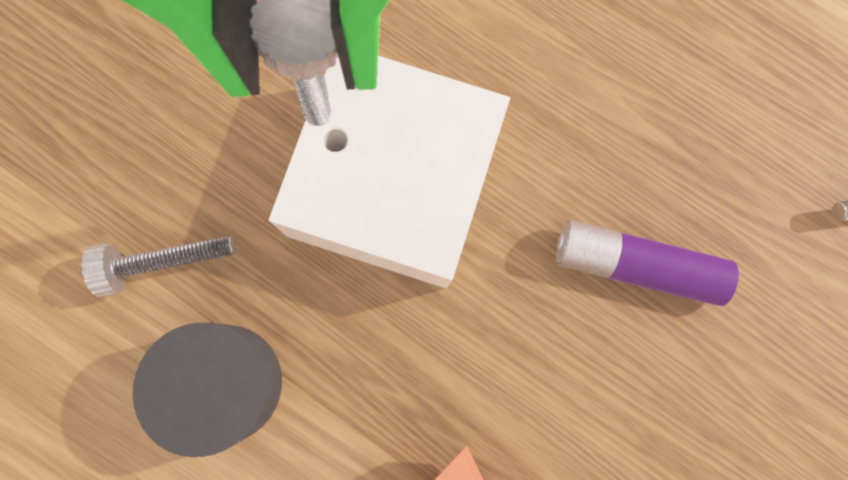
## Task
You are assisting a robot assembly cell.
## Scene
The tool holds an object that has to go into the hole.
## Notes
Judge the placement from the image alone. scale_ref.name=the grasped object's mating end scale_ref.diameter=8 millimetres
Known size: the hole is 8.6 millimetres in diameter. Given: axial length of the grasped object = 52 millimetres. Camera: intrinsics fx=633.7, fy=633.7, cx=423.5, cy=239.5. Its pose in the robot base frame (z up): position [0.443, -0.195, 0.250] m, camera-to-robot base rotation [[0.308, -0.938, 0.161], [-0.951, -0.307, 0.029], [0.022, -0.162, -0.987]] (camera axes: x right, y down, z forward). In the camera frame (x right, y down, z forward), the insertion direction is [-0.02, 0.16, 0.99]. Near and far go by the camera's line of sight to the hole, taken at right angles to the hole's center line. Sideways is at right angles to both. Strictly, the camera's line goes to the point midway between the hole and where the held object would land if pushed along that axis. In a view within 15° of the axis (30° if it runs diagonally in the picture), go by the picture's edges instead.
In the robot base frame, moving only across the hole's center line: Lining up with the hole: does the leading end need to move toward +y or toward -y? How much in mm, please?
2 mm +y
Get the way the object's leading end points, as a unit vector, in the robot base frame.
[-0.02, 0.05, -1.00]
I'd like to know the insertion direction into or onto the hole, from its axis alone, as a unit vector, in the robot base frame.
[0.00, 0.00, -1.00]
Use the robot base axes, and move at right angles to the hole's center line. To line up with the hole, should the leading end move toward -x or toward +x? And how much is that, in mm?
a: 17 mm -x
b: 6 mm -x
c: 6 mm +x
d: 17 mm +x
c
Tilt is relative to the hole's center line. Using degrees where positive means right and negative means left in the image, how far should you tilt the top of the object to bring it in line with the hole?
-3°
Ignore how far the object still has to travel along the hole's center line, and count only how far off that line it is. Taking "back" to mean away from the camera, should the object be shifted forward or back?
back
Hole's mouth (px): [335, 139]
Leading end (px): [317, 114]
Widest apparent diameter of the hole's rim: 24 px
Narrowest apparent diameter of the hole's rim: 23 px
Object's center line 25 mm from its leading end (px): [309, 77]
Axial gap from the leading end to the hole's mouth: 41 mm
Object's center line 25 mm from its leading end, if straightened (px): [303, 78]
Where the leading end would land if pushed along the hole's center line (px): [334, 155]
